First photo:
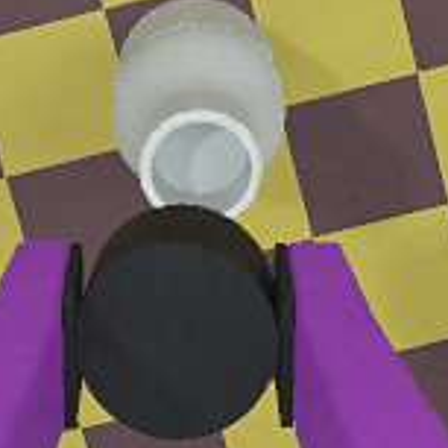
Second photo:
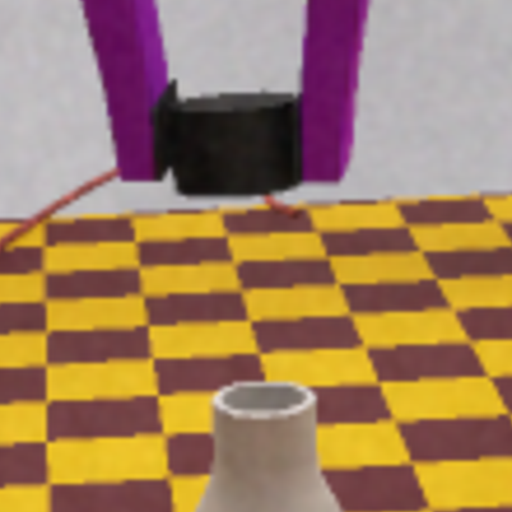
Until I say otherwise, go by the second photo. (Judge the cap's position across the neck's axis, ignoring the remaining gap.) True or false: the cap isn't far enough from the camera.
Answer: True
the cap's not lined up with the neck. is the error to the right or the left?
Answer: to the left
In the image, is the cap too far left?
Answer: Yes
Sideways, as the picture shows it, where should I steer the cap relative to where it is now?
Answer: Further right
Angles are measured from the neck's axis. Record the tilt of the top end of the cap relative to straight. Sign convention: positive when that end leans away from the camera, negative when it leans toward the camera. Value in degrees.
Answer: 5.3°
